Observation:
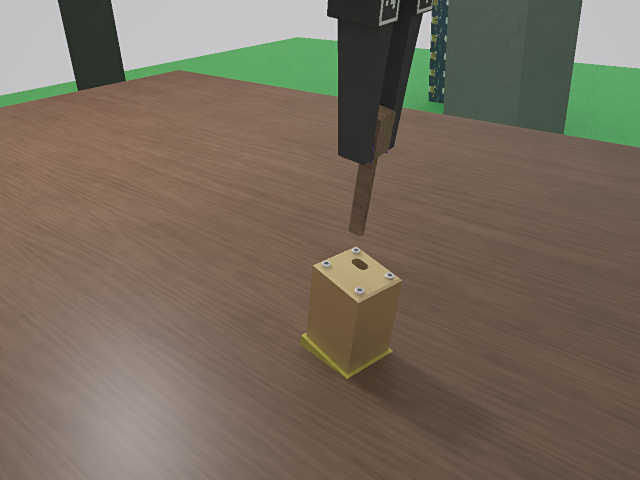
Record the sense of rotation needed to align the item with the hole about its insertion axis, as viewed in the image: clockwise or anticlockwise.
clockwise

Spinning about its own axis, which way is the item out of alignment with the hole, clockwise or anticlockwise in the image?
It's out anticlockwise.

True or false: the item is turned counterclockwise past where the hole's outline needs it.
True

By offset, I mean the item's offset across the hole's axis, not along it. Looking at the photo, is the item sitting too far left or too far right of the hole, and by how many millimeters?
Too far left, 5.0 mm

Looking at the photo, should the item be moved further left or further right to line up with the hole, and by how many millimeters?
Further right, 5.0 mm

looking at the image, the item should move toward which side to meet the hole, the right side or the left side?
the right side

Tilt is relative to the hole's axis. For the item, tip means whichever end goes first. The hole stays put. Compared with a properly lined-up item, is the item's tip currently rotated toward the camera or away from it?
The tip is rotated 3° away from the camera.

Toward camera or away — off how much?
1.8 mm away from the camera.
